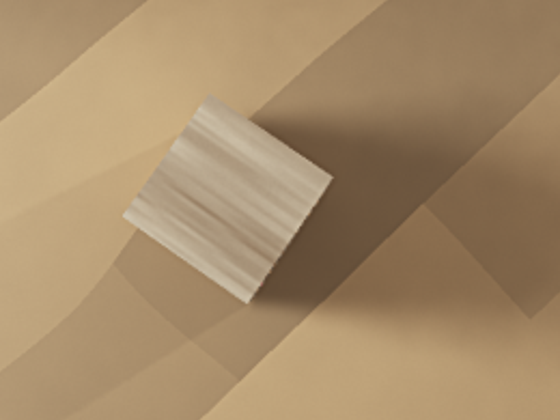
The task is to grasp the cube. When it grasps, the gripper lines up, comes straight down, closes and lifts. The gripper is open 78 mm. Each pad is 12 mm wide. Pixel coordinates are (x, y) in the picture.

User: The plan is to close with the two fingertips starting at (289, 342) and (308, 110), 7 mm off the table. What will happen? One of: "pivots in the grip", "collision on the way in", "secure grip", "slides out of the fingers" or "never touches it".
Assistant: slides out of the fingers
